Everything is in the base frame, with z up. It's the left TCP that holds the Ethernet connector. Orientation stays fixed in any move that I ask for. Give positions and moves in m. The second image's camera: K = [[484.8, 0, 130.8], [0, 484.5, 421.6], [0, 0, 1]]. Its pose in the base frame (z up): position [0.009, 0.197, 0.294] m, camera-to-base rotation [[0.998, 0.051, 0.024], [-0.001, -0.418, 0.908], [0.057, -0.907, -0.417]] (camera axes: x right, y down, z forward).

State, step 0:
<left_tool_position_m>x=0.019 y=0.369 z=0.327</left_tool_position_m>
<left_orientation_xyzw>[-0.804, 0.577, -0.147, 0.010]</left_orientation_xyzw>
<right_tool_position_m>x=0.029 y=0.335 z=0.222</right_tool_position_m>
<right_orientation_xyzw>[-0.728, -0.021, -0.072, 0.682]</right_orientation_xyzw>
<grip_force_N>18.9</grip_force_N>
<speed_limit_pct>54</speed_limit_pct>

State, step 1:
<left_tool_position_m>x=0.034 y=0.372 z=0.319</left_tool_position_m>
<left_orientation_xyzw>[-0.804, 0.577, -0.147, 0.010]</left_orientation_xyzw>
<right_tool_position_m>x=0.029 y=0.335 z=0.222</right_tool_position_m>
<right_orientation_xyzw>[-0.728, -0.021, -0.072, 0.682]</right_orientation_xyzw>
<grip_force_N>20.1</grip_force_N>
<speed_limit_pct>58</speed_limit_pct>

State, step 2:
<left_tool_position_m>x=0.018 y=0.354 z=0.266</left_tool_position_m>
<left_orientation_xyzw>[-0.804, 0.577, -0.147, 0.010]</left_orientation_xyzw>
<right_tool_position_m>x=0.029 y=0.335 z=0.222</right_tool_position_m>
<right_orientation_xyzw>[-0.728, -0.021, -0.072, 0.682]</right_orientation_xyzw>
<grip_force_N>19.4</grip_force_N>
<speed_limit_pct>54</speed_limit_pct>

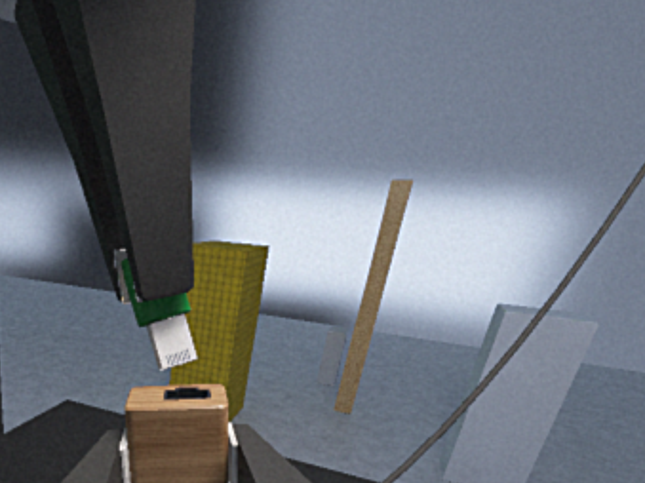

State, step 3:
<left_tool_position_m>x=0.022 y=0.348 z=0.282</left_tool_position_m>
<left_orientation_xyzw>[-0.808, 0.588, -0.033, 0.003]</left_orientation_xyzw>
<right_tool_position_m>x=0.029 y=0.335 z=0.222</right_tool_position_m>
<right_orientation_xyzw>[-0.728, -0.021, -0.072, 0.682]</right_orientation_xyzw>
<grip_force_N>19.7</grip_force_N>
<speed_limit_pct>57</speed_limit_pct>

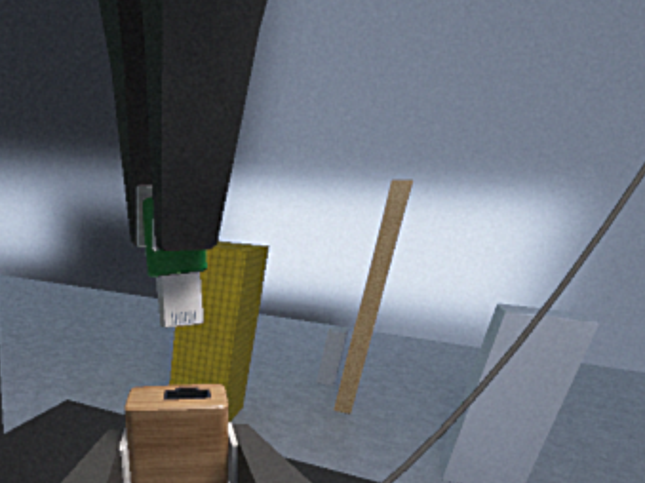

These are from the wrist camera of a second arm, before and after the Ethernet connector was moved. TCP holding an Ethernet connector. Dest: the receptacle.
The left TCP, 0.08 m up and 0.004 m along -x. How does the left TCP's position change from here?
x=-0.004 y=0.000 z=0.080

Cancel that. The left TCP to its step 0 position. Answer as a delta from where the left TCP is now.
x=-0.003 y=0.021 z=0.045
